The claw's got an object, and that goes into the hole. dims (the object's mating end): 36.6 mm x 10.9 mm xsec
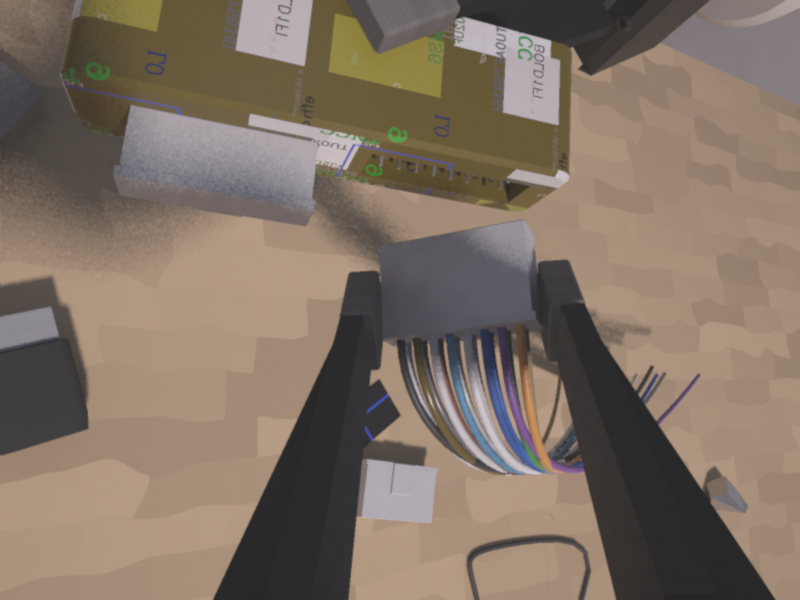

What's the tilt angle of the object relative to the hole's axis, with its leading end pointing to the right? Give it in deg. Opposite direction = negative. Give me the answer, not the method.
-6
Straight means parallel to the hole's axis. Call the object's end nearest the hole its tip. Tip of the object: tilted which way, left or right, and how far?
6° to the left
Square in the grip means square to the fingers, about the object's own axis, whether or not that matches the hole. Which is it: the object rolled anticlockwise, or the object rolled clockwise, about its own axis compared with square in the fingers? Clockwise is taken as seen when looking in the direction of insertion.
anticlockwise
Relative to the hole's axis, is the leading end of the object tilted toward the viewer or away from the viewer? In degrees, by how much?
3° away
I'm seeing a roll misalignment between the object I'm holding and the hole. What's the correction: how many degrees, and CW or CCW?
40° CW
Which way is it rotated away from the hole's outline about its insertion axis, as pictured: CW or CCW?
CCW
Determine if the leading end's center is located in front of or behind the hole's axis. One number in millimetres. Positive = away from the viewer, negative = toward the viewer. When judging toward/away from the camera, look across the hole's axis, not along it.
+16.0
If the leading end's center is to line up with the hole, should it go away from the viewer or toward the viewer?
toward
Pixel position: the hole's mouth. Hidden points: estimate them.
(444, 180)
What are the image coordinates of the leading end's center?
(455, 239)
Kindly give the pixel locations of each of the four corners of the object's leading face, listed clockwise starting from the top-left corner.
(379, 245), (523, 218), (533, 234), (396, 258)
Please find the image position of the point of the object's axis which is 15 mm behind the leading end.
(459, 297)
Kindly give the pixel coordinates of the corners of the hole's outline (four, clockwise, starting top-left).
(371, 153), (530, 186), (508, 202), (359, 174)
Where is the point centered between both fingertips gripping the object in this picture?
(458, 293)
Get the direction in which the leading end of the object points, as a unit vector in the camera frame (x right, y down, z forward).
[-0.03, -0.96, 0.28]
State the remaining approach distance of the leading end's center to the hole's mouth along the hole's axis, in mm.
8.8 mm
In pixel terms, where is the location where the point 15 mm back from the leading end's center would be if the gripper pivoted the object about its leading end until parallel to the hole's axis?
(452, 298)
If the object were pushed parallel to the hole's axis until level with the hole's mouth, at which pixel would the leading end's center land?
(457, 206)
